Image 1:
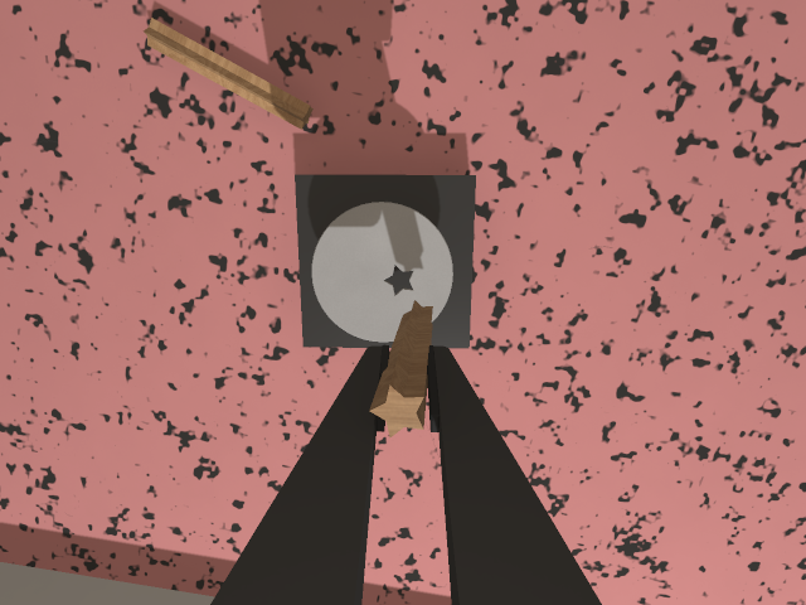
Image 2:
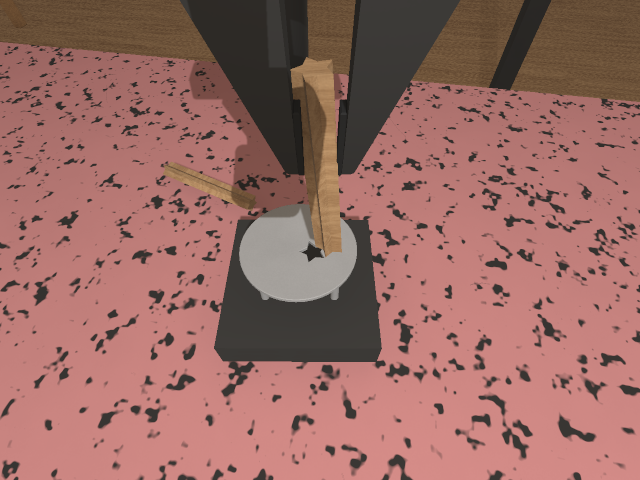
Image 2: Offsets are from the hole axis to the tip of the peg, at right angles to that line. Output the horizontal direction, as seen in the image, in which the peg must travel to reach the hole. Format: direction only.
left
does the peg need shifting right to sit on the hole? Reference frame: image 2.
no
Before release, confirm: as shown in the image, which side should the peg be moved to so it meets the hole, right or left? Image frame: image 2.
Left
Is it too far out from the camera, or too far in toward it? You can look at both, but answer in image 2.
Too far in toward the camera, 11.5 mm.
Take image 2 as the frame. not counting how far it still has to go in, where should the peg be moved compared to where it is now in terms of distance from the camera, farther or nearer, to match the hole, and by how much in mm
farther, 11.5 mm
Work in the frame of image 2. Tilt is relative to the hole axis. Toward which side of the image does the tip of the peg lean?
Right
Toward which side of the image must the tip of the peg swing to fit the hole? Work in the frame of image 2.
Left
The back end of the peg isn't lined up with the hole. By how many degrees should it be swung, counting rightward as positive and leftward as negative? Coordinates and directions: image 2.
+4.4°
